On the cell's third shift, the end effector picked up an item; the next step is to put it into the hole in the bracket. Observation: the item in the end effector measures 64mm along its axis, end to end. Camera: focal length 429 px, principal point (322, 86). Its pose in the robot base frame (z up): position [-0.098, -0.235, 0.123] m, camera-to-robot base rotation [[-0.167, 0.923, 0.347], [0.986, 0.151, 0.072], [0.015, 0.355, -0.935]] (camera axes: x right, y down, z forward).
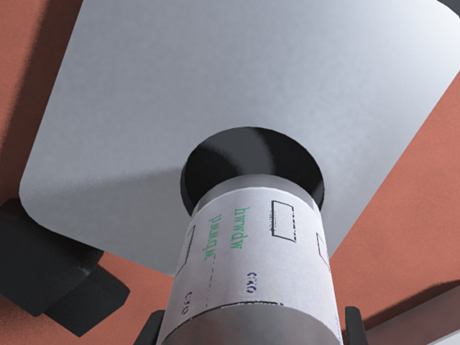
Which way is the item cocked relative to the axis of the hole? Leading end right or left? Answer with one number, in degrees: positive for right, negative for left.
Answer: -6

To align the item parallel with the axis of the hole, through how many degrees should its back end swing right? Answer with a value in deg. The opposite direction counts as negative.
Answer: -6

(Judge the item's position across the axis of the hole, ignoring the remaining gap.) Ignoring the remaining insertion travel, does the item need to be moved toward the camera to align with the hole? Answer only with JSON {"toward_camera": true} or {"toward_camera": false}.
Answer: {"toward_camera": true}

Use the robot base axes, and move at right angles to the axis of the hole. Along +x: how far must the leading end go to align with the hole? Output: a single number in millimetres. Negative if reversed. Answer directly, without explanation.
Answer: -6

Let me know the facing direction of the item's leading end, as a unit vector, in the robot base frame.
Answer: [0.02, -0.10, -1.00]

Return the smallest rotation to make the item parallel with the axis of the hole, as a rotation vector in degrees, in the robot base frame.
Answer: [6, 1, 0]

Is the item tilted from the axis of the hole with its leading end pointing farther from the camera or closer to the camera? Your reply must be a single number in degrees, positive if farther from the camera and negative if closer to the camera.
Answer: 1

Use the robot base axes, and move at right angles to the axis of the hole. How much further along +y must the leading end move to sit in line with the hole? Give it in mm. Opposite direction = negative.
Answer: -3

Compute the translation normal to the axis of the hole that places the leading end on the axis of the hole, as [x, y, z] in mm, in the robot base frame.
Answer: [-5.6, -2.8, 0.0]
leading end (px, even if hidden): (257, 225)
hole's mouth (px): (252, 191)
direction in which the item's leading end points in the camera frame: [-0.11, -0.35, 0.93]
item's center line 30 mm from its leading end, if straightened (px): (238, 322)
